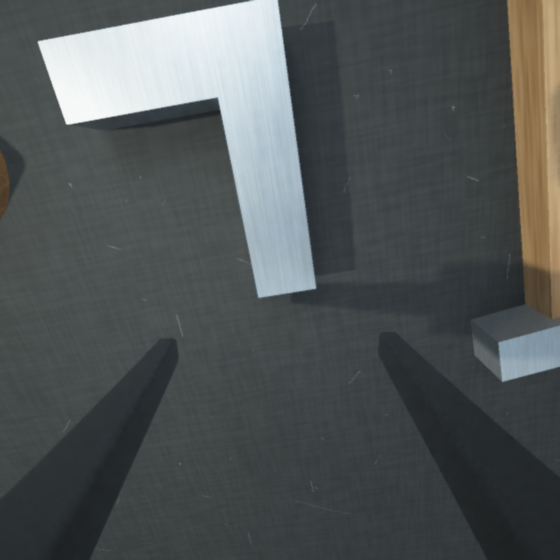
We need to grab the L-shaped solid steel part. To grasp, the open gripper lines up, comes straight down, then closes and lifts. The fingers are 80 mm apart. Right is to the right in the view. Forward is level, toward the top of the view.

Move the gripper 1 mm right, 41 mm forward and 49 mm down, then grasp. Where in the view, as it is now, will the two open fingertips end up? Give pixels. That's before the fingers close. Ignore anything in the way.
(196, 223) and (357, 219)

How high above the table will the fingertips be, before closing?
14 mm

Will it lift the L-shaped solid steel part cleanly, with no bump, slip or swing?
No.

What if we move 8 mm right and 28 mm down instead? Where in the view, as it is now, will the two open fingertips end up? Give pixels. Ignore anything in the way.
(209, 316) and (376, 312)

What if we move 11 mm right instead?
(205, 348) and (405, 342)
